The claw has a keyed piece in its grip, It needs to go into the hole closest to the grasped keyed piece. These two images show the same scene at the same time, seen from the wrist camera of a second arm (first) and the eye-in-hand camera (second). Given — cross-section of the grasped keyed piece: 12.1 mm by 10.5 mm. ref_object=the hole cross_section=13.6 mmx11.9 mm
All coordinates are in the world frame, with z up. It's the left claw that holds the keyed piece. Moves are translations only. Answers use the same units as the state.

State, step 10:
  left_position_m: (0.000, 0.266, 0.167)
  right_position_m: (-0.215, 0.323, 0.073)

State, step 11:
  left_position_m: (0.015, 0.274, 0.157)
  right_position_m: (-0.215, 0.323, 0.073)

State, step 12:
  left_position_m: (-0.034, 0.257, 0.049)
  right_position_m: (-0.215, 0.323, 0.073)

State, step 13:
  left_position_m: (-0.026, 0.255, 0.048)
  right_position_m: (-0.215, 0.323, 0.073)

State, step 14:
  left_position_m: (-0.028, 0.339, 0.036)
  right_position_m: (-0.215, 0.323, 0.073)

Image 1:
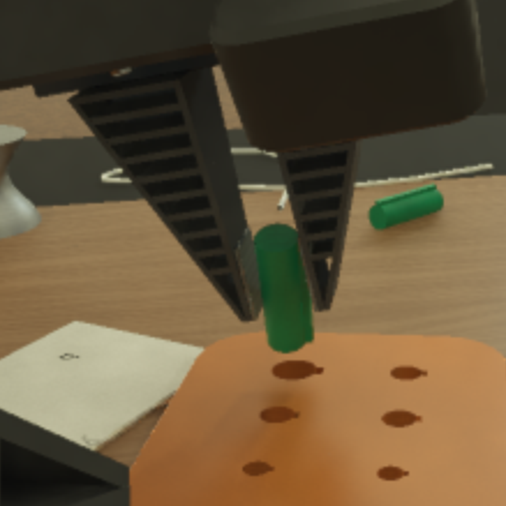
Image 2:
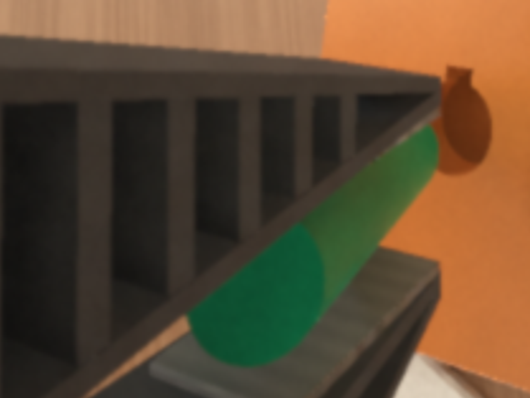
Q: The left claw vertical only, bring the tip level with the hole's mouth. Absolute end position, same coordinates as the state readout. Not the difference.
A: (-0.028, 0.339, 0.028)

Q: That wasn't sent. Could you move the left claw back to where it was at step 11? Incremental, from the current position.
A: (0.043, -0.065, 0.121)

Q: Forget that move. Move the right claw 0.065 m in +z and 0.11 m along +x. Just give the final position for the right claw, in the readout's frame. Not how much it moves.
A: (-0.105, 0.323, 0.138)
